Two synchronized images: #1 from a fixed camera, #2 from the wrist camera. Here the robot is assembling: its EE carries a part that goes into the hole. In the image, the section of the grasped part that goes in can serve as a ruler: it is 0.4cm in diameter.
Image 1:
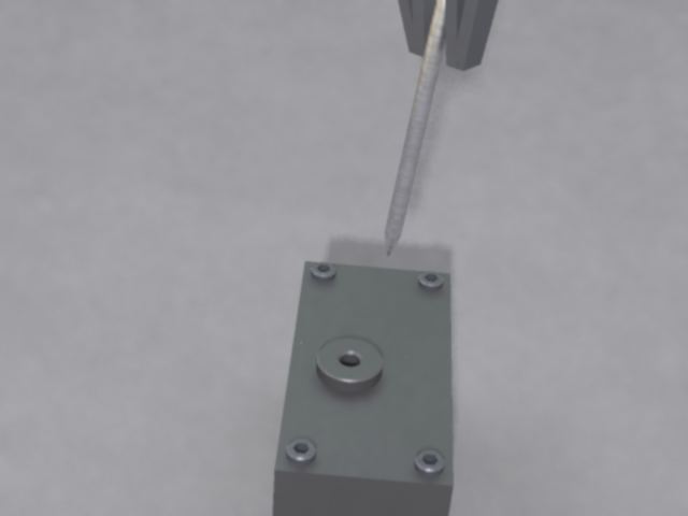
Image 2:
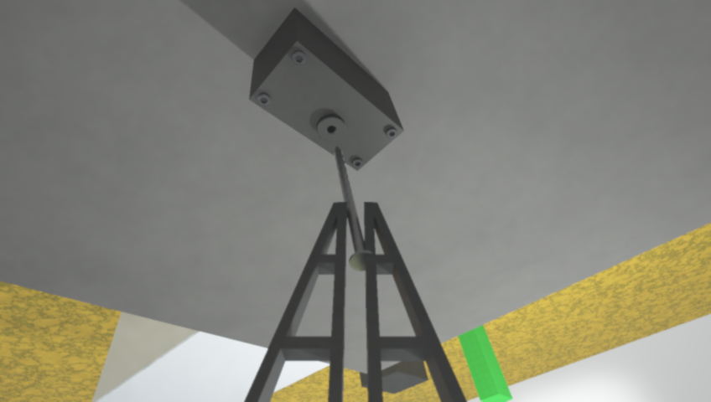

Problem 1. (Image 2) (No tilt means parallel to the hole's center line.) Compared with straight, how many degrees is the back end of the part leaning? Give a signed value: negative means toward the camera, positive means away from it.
-8°
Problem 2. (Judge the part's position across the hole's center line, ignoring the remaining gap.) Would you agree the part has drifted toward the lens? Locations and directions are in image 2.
Yes
